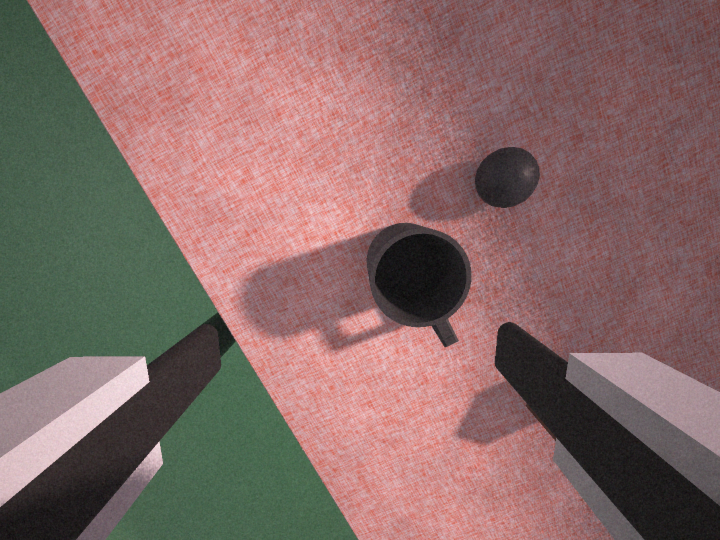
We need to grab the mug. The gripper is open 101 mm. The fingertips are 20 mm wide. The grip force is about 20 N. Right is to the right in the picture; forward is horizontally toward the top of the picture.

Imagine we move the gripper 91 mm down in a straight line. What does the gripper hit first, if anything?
Nothing
